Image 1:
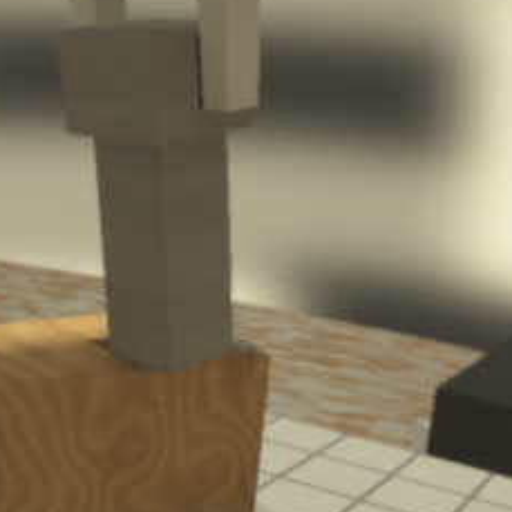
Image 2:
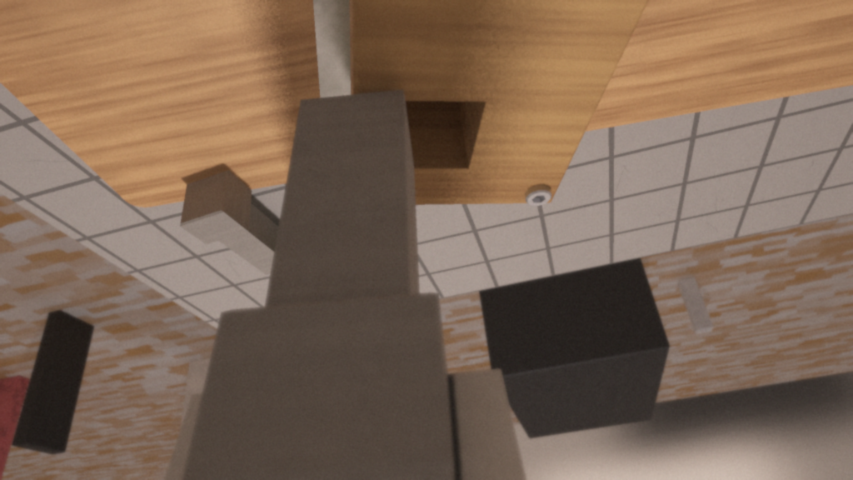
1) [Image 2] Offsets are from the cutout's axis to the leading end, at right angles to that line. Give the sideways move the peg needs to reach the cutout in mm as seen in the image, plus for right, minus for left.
+14.2 mm

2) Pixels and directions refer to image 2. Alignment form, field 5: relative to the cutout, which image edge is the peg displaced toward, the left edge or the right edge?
Left edge

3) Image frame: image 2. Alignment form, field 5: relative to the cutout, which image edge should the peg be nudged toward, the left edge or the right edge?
Right edge

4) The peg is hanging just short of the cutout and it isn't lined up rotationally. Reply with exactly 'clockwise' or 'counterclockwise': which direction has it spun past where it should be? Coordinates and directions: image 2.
counterclockwise

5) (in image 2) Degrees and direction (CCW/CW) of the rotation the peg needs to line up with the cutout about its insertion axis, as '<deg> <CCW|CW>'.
10 CW

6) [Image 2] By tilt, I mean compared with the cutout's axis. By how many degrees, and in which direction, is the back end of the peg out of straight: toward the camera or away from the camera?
10°, toward the camera

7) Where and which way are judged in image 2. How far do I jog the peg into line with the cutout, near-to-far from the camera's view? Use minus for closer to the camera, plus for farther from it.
+5.1 mm

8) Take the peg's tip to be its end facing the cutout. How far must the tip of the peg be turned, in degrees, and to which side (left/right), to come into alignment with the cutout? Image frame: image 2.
2 degrees, left

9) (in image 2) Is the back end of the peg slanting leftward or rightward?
It slants leftward.
